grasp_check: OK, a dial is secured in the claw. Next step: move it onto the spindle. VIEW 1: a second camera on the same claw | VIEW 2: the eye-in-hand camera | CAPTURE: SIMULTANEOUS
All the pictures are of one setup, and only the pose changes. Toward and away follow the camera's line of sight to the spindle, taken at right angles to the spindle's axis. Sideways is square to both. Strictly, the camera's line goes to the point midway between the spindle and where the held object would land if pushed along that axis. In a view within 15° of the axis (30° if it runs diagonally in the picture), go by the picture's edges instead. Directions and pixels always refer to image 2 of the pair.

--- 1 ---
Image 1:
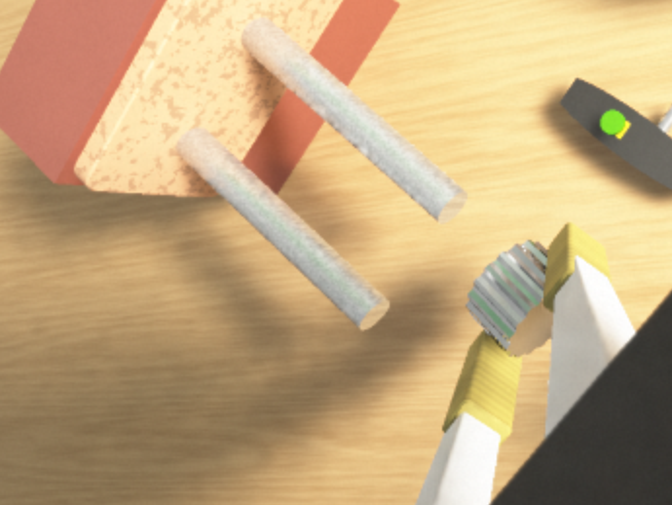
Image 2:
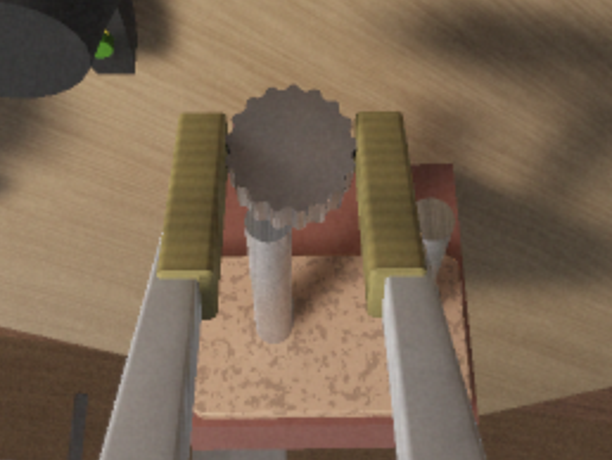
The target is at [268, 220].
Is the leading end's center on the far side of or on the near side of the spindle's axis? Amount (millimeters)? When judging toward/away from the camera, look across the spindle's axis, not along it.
far side, 1 mm
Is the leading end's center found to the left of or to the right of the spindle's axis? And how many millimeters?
right, 4 mm
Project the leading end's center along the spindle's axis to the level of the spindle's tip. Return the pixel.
[291, 214]

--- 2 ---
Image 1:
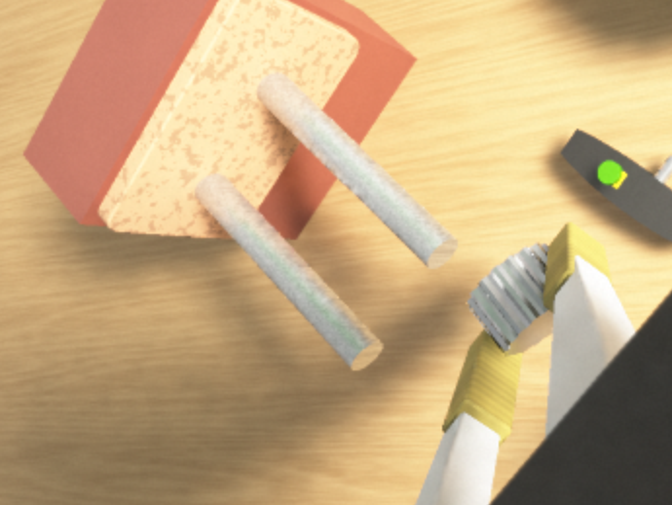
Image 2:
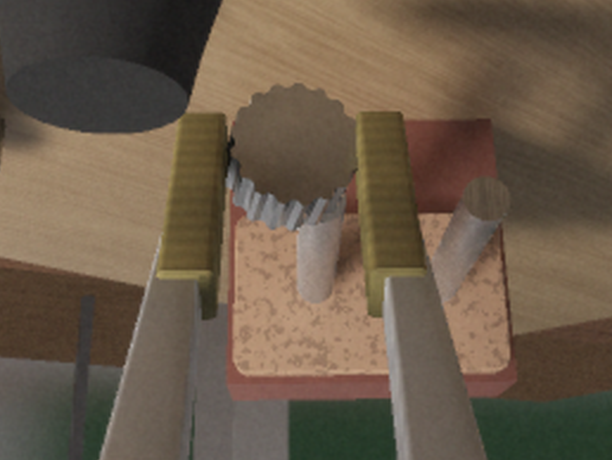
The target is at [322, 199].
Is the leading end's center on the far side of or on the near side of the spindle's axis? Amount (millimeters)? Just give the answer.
near side, 1 mm
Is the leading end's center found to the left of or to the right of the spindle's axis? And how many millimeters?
left, 7 mm
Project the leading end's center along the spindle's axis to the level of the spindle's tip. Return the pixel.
[286, 202]

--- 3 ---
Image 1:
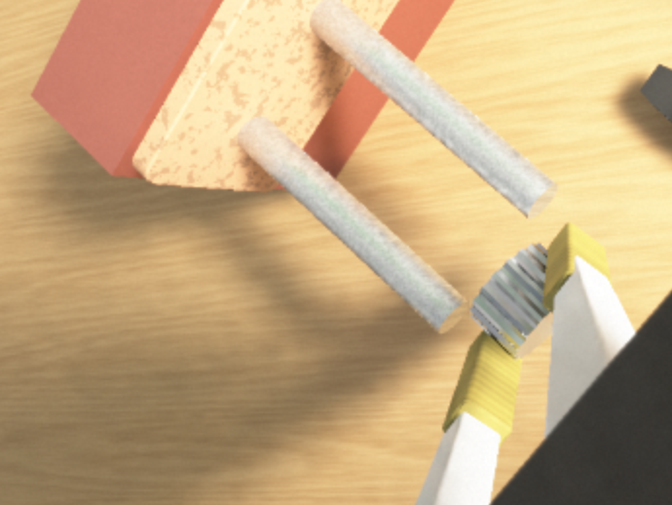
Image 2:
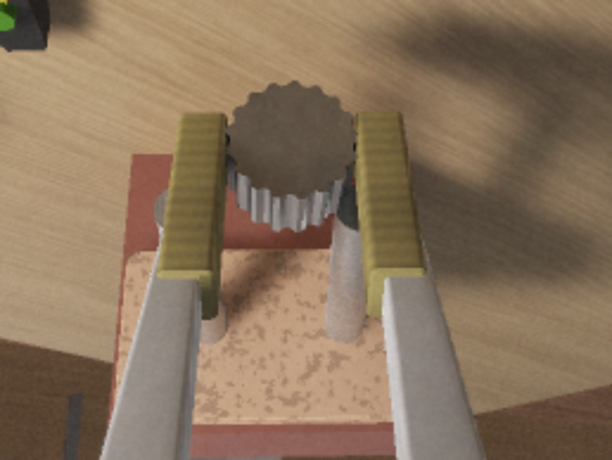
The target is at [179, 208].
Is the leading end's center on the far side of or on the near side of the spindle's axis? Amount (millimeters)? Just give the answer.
far side, 2 mm
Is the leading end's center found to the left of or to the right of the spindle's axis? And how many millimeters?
right, 19 mm
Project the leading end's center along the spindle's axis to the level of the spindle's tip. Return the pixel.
[289, 181]

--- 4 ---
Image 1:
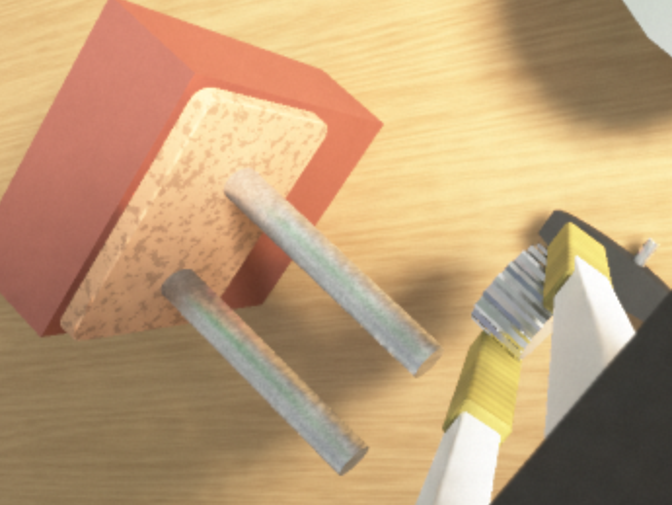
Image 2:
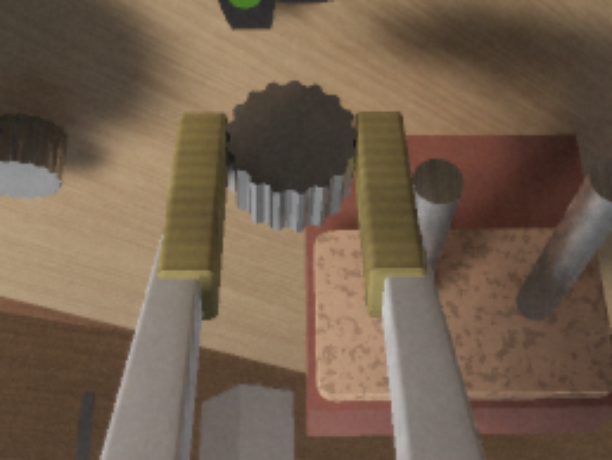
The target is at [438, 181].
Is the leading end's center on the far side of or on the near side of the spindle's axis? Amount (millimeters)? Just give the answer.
near side, 4 mm
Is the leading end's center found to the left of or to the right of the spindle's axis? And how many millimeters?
left, 25 mm
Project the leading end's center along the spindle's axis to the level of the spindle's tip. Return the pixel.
[290, 182]

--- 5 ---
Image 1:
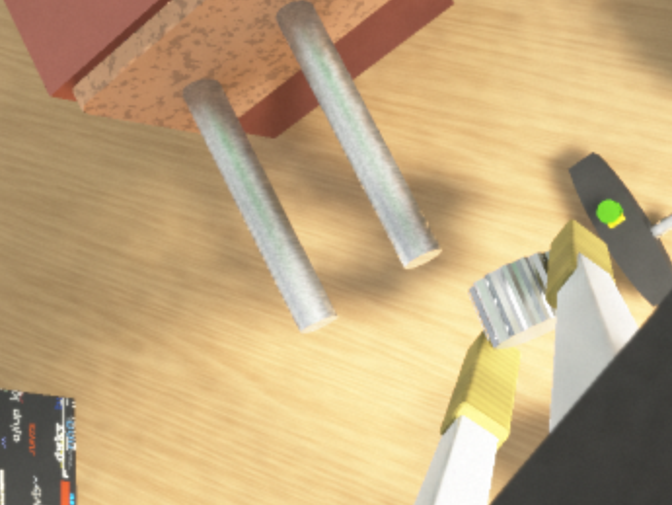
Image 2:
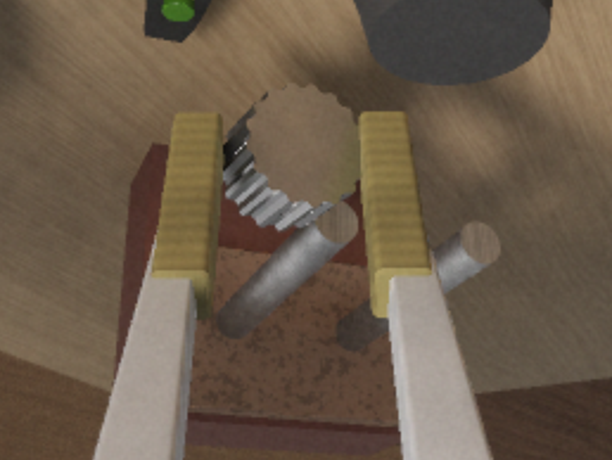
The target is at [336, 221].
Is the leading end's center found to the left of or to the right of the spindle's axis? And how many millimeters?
left, 14 mm
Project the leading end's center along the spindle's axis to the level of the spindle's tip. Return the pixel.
[253, 200]
